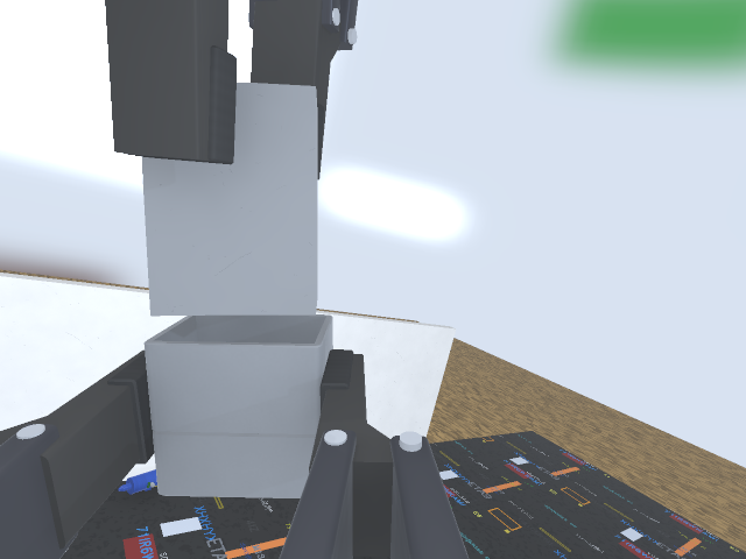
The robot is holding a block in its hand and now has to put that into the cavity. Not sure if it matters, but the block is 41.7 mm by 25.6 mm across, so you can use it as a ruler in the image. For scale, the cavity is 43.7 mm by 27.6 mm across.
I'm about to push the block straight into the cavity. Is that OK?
Not yet. Tilt the block's tail end 3° to the near side, pivoting on its leading end. Twist it 7° clockwise, as seen from its tail end. Move the block 1 mm right and 4 mm to the far side. Then guide it straight in.
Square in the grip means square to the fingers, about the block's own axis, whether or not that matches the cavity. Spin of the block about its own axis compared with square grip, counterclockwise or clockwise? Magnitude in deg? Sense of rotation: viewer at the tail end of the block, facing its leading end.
counterclockwise, 25°
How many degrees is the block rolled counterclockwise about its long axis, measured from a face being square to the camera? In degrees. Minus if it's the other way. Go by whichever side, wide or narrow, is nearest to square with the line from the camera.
-11
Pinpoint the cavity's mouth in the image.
[248, 327]
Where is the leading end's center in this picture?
[244, 306]
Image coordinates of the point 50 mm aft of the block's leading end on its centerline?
[239, 126]
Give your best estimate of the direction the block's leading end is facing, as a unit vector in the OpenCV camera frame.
[-0.02, 0.99, 0.14]
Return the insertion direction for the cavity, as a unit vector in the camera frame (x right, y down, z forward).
[-0.02, 0.98, 0.19]
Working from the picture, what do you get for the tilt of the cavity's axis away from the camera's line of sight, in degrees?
73°
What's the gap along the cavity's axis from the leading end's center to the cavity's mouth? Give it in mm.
8 mm
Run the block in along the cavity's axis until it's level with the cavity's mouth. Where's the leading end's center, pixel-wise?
[245, 330]
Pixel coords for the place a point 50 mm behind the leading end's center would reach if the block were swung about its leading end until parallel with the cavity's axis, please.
[235, 124]
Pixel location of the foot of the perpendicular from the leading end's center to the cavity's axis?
[247, 302]
